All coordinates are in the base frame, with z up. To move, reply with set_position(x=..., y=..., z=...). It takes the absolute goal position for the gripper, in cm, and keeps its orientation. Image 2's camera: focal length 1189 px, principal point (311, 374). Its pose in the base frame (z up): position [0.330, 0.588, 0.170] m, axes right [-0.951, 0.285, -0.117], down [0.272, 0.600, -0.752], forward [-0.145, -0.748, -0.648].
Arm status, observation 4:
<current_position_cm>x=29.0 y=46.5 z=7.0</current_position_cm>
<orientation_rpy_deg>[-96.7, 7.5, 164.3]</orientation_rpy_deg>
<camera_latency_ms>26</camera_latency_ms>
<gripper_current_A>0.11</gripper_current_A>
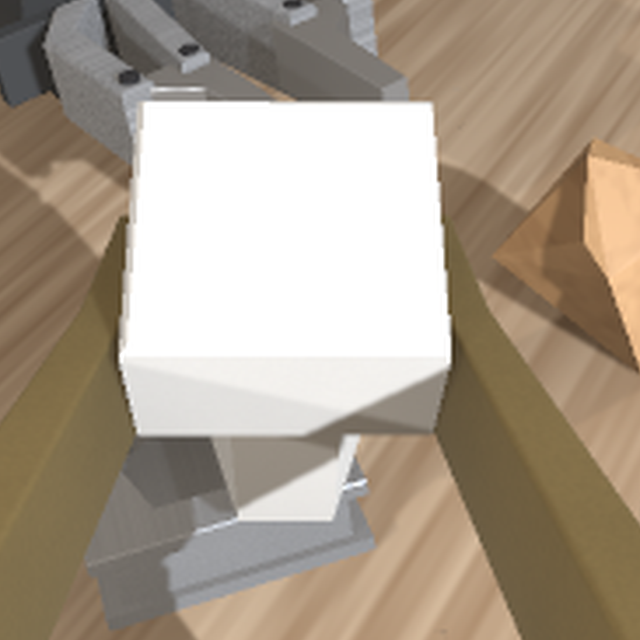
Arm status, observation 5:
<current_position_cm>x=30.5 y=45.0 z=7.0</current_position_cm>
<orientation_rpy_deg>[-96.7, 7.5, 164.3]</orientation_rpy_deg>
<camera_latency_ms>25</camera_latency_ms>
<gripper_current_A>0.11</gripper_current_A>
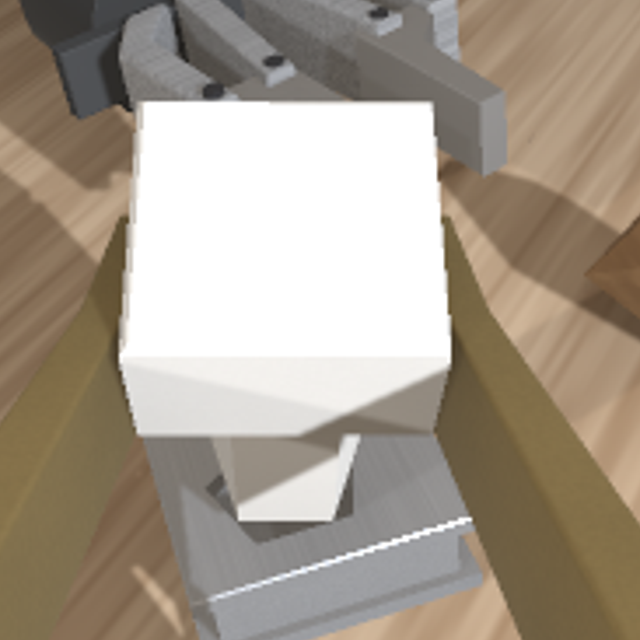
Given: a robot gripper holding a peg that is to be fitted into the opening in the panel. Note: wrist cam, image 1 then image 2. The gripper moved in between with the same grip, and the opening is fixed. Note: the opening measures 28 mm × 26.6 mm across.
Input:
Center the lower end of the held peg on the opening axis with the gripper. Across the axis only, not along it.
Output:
set_position(x=30.5, y=44.9, z=7.0)

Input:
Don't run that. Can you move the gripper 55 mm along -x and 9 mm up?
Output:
set_position(x=25.0, y=45.0, z=7.9)
